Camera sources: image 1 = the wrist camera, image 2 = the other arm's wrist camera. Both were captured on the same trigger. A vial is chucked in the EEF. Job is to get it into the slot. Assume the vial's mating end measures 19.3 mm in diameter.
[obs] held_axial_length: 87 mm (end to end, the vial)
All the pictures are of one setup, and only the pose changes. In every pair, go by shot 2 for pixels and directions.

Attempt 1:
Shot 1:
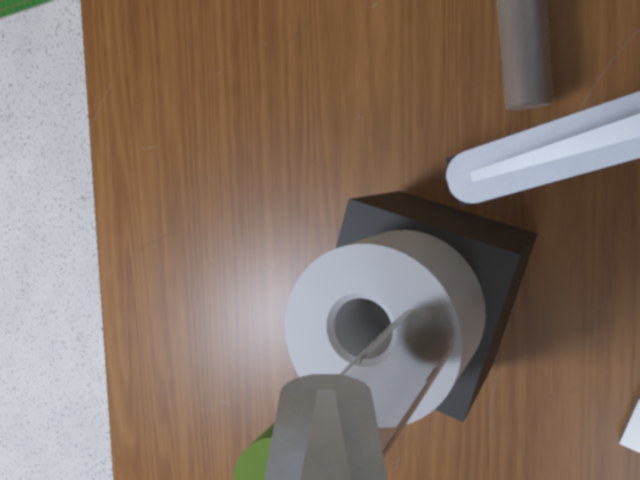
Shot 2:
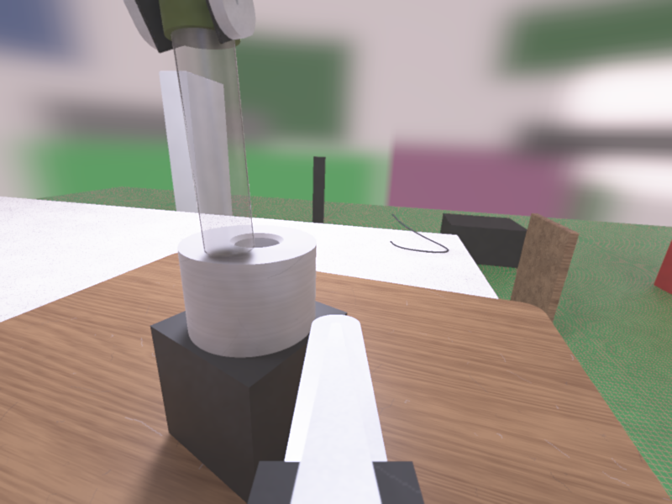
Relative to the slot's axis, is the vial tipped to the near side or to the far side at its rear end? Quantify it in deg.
far side, 2°
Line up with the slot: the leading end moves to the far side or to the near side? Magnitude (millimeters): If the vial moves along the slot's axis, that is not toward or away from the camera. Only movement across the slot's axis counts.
far side, 18 mm

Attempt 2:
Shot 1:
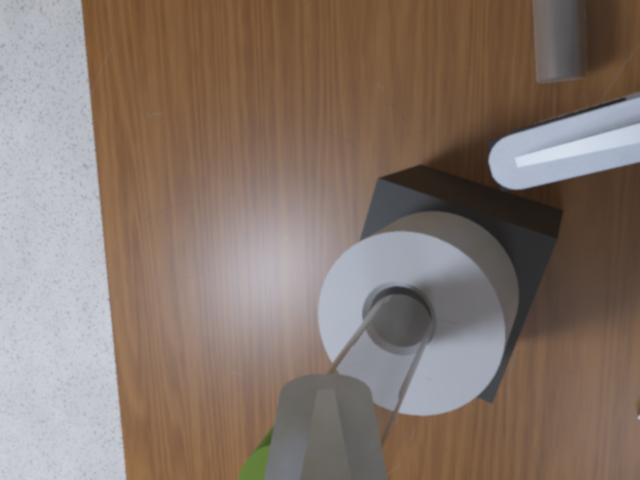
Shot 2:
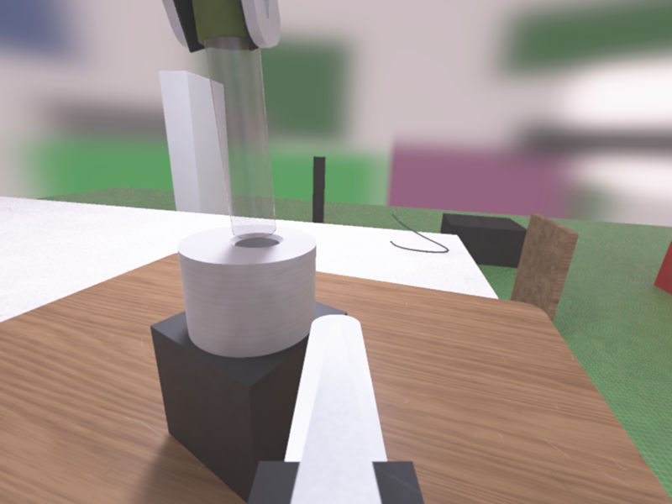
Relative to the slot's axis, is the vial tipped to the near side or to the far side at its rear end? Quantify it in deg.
near side, 2°
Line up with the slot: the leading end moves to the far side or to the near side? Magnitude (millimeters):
far side, 2 mm

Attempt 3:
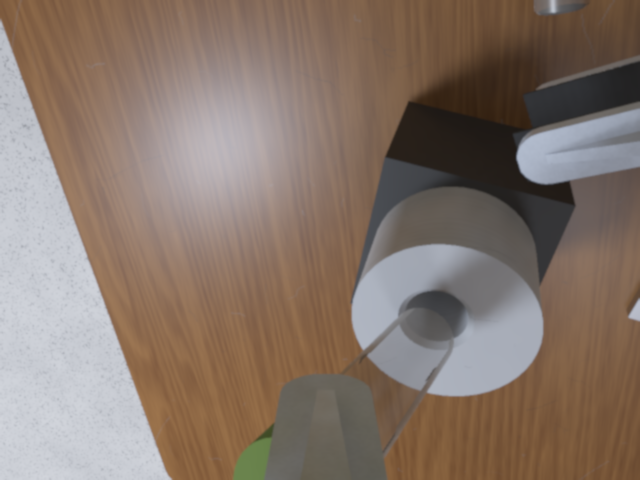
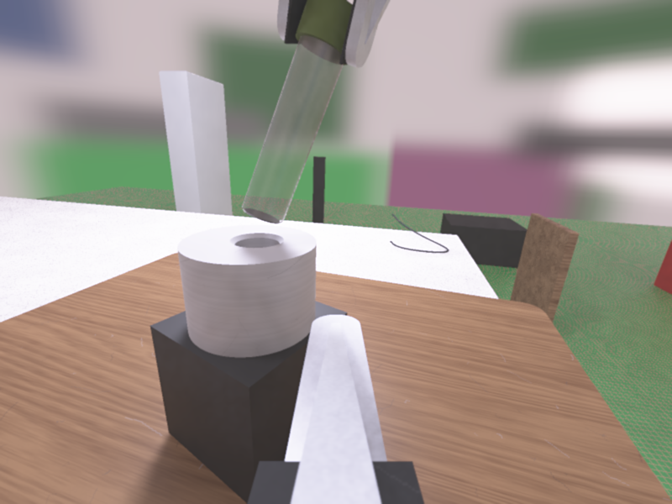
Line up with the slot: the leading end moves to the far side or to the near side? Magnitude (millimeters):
near side, 2 mm

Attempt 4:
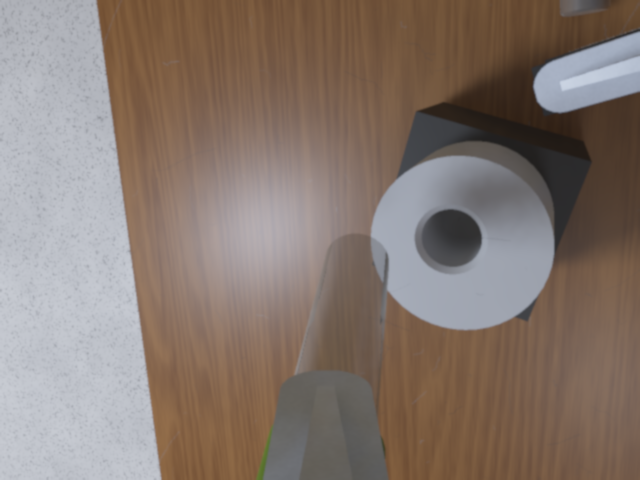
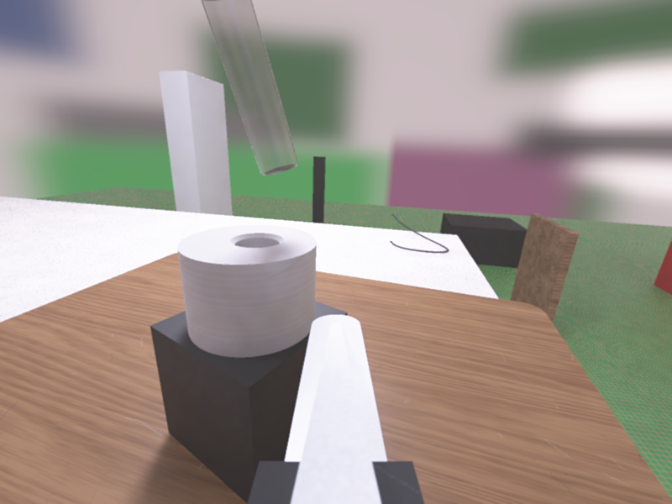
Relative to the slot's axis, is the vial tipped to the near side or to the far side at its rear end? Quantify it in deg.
near side, 4°
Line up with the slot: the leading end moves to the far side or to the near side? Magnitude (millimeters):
near side, 20 mm

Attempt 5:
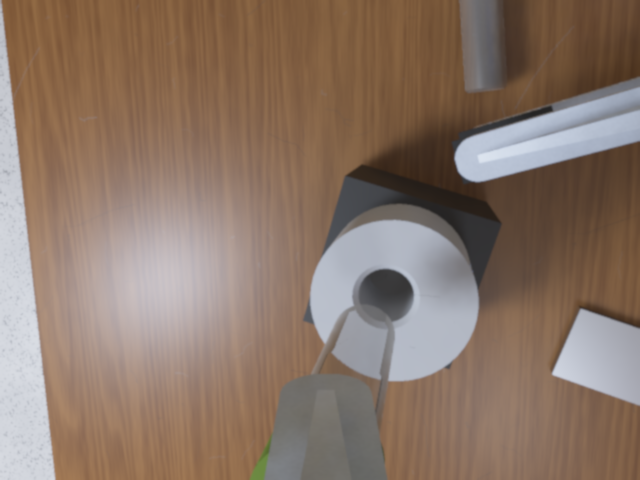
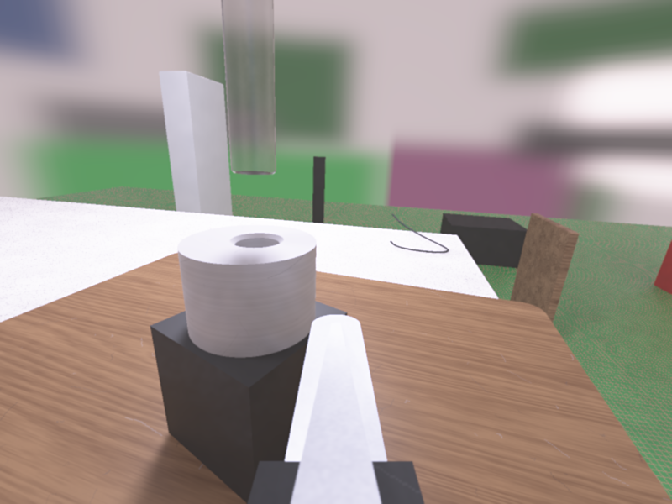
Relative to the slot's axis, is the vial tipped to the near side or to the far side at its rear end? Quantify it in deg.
0°
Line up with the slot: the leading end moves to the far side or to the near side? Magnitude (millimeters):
near side, 5 mm

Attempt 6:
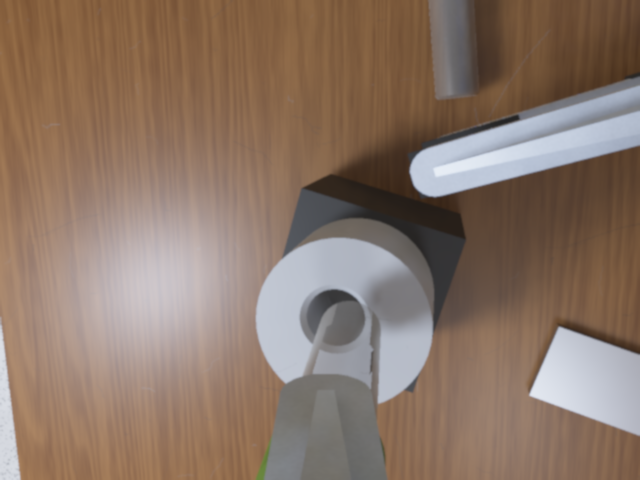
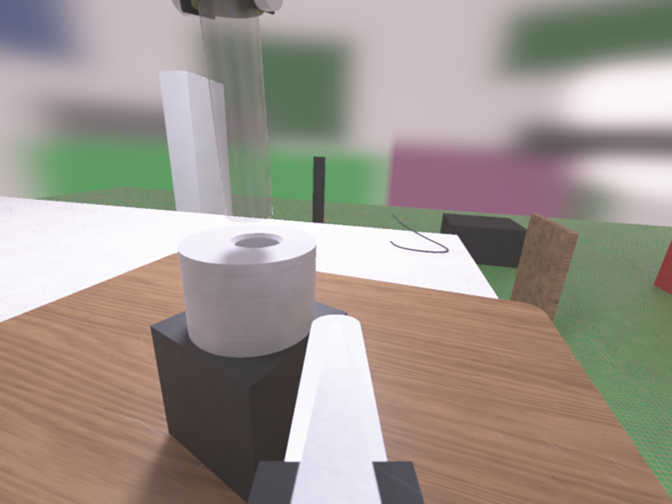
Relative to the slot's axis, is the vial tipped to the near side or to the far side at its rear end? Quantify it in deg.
near side, 4°
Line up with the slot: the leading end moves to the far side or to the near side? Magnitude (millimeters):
far side, 7 mm
